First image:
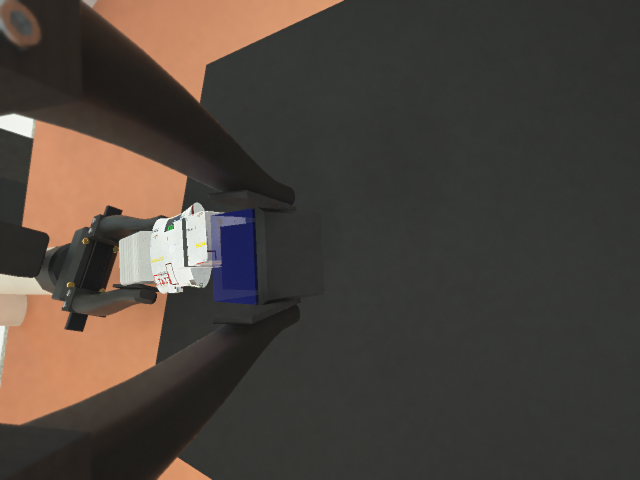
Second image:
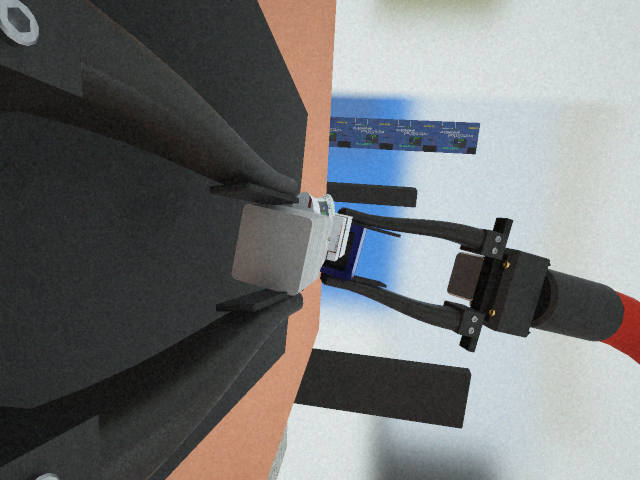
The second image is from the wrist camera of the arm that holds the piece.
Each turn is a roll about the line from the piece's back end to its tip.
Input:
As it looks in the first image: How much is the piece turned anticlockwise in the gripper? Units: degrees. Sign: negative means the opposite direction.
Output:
17
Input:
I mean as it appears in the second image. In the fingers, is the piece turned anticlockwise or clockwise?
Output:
Clockwise
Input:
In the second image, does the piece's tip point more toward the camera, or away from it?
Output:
Away
